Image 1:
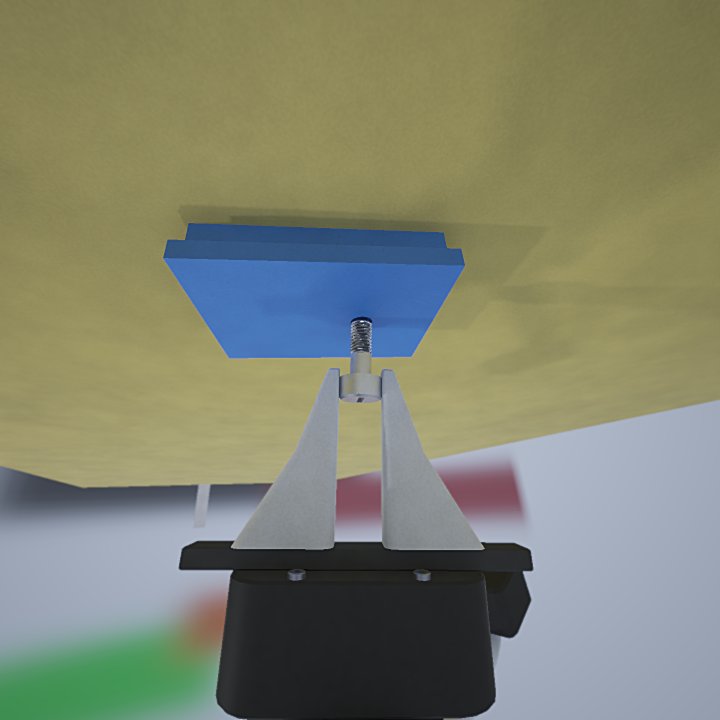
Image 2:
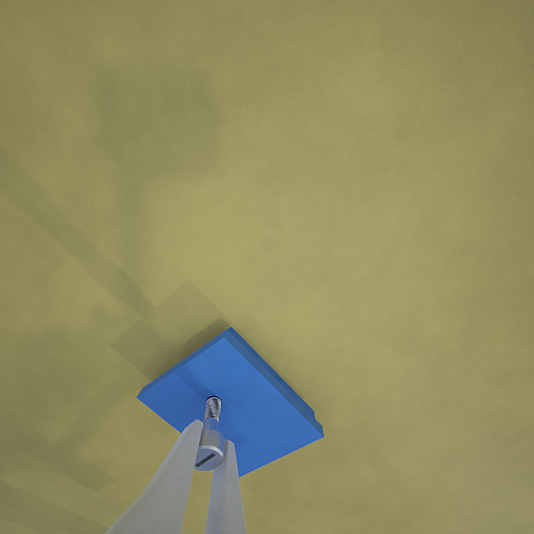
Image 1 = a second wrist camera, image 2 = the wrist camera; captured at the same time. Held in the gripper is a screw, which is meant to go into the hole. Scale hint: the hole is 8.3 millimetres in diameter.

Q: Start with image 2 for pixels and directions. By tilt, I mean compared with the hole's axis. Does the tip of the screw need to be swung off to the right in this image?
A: Yes.
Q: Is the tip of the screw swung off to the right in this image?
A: No.
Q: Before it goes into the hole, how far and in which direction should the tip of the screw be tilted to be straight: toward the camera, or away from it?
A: 4.1° toward the camera
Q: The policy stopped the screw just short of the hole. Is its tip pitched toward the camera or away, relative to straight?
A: Its tip is pitched away from the camera.
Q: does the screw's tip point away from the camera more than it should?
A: yes
